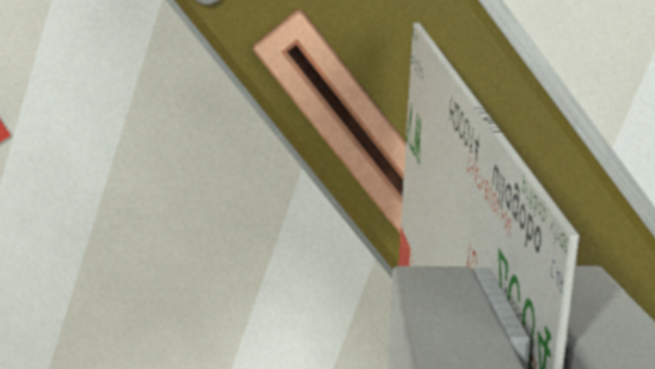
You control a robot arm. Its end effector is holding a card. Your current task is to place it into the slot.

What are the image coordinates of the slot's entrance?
(398, 183)

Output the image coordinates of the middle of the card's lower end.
(405, 193)

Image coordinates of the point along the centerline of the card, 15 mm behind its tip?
(422, 228)

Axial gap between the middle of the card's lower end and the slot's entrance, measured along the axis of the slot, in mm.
Unclear from nearly end-on: about 0 to 12 mm. A side view would settle it.

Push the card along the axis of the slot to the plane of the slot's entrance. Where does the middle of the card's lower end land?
(403, 189)

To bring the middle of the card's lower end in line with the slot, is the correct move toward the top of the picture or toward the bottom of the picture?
Up

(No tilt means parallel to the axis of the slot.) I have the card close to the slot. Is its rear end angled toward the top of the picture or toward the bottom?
Bottom

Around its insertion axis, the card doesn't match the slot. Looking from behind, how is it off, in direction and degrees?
Clockwise by 39°

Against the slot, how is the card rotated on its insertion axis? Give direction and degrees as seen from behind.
Clockwise 39°

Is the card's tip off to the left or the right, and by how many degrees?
The left, 4°

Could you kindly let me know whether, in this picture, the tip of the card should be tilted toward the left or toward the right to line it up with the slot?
The tip should be tilted toward the right.
